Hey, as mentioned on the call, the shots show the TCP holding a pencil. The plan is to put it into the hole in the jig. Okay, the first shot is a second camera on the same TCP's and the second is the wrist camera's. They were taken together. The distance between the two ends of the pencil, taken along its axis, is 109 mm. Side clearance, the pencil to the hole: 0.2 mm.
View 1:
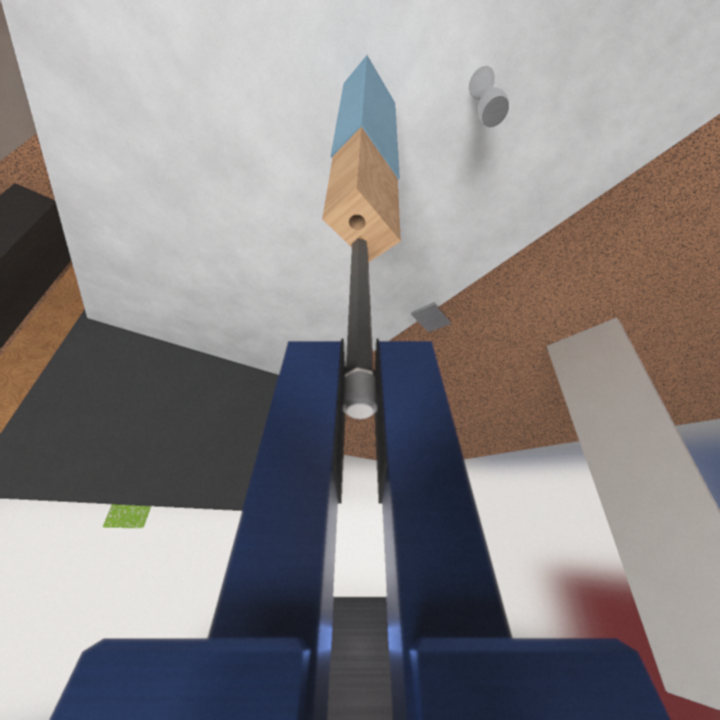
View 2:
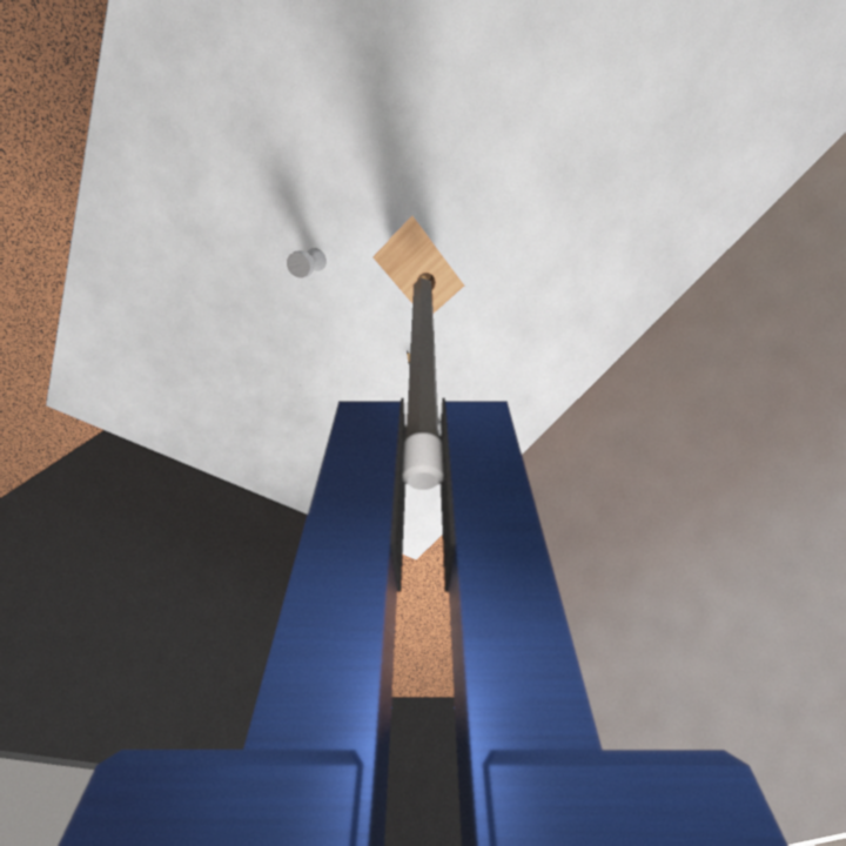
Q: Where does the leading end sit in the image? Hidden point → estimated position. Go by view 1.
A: (359, 236)
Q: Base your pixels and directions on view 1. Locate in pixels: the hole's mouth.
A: (357, 222)
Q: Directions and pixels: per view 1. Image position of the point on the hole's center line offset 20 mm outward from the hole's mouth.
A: (355, 247)
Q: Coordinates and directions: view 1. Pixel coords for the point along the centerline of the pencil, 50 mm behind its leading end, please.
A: (359, 286)
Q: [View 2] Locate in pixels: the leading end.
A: (423, 276)
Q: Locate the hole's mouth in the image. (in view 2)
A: (426, 282)
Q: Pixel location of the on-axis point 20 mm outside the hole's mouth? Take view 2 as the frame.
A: (428, 289)
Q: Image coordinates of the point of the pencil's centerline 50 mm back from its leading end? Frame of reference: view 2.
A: (423, 335)
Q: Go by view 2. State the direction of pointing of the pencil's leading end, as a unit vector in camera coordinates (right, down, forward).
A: [0.00, -0.71, 0.70]
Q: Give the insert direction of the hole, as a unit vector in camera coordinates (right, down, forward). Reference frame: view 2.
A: [-0.04, -0.50, 0.86]
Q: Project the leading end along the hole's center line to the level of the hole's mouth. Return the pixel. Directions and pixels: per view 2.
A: (422, 274)
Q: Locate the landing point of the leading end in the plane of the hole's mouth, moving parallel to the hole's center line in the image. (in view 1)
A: (360, 228)
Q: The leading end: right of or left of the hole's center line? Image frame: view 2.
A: Left
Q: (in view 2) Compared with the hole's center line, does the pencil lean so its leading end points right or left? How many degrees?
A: Right, 2°
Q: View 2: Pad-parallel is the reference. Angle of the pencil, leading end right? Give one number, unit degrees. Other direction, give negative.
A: 0
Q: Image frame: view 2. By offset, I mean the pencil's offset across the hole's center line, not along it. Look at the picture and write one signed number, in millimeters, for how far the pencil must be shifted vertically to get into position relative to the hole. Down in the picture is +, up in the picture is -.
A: +3.6 mm
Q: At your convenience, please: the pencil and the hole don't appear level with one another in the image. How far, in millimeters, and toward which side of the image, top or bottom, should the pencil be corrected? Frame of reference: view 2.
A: Toward the bottom, 3.6 mm
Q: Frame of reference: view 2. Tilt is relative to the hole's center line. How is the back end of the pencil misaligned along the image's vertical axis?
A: Tilted down
